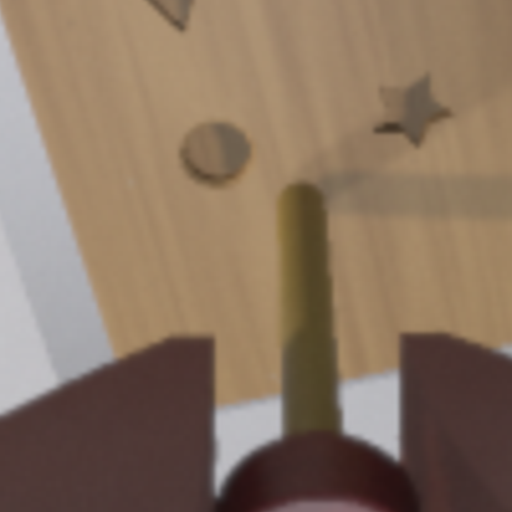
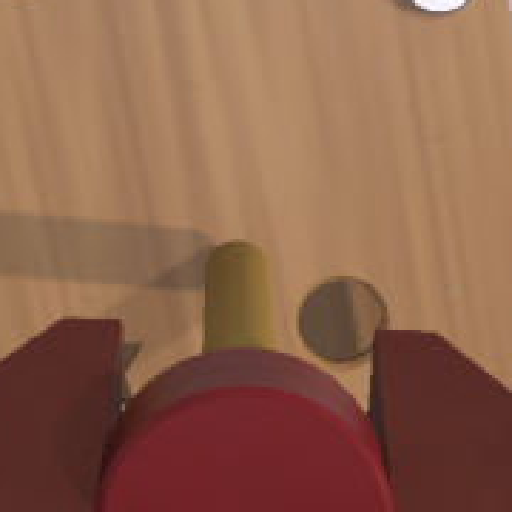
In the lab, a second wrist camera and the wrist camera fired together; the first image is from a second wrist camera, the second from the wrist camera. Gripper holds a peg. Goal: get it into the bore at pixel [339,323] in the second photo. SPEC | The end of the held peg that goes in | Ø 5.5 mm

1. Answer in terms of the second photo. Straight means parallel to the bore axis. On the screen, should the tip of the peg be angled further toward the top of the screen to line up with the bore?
No

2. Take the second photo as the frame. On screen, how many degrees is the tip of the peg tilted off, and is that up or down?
2°, up

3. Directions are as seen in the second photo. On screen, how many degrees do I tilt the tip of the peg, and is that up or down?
2°, down

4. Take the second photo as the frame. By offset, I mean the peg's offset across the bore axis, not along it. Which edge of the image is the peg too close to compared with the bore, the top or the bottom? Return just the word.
top

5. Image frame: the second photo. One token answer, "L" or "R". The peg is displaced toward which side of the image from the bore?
L
